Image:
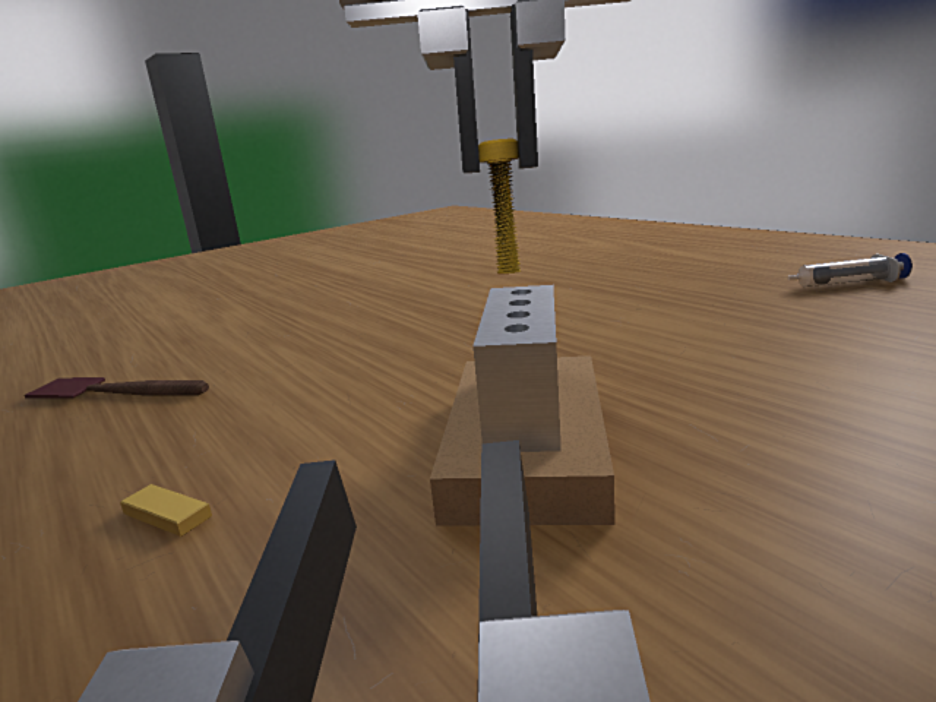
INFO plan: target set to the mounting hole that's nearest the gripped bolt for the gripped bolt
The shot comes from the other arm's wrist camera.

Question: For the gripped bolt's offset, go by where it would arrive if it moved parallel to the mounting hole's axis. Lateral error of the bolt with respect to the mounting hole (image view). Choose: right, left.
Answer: Left
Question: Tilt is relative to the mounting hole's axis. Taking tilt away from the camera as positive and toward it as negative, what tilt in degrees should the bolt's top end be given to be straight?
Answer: -7.4°
